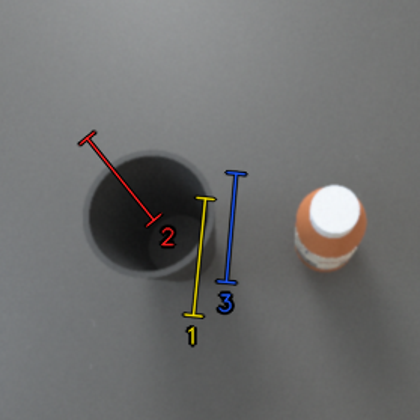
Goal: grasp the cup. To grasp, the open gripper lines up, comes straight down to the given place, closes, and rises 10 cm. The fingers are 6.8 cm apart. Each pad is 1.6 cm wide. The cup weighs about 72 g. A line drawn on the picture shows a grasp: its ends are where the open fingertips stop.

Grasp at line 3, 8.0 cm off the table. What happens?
A finger catches its edge, and pushes it aside.
